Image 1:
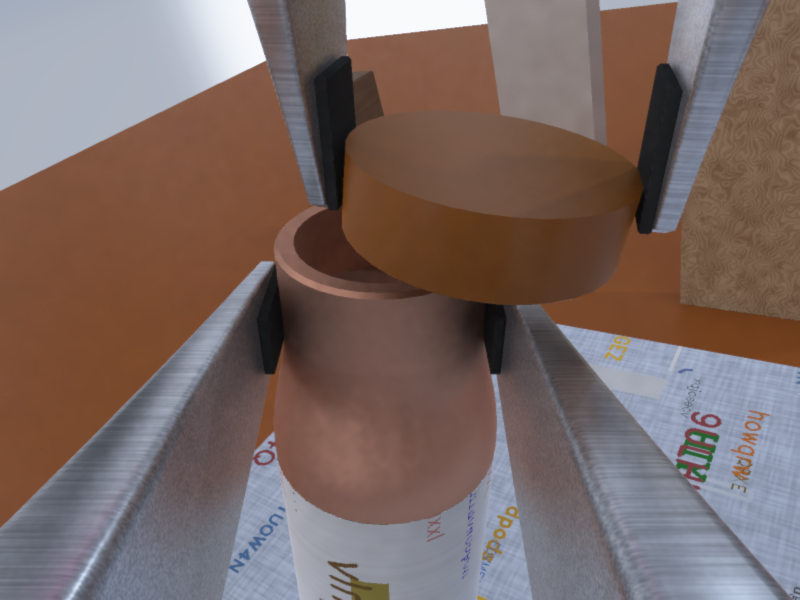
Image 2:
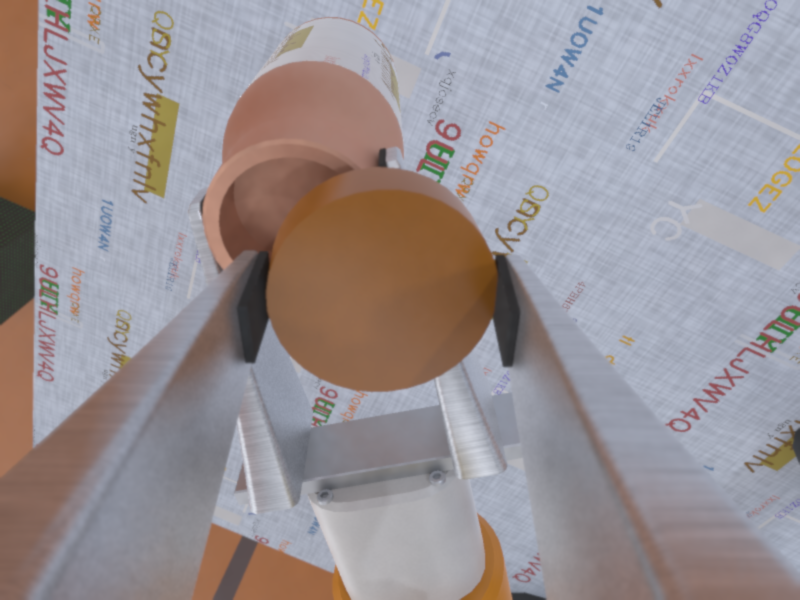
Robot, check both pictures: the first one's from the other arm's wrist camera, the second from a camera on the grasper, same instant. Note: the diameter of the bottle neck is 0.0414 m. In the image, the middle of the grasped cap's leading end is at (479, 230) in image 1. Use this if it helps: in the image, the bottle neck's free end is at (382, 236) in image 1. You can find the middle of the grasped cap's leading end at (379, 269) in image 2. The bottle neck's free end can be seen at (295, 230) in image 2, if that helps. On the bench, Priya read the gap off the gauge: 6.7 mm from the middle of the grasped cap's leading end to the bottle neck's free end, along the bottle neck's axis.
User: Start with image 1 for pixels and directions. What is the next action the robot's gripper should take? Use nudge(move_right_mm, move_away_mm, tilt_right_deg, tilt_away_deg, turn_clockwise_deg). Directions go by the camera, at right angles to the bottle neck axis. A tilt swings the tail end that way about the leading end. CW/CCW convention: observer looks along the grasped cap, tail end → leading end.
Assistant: nudge(-17.4, 9.6, -5, -2, 0)
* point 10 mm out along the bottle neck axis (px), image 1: (381, 187)
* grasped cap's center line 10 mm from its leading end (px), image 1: (488, 175)
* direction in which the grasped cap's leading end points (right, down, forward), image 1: [-0.09, 0.84, 0.54]
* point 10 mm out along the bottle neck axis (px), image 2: (289, 250)
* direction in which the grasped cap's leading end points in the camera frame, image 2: [-0.11, -0.49, 0.86]
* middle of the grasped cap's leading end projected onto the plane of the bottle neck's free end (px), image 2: (379, 255)
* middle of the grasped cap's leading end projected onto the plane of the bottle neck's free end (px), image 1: (476, 263)

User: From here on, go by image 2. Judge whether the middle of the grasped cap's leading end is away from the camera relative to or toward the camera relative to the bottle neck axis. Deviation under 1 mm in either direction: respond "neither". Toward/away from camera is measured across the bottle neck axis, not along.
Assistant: away

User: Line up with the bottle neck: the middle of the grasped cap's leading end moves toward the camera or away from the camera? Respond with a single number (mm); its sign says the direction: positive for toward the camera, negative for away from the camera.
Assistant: 3.4

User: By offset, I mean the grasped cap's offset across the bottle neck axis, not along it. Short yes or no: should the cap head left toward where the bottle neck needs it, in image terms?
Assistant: Yes
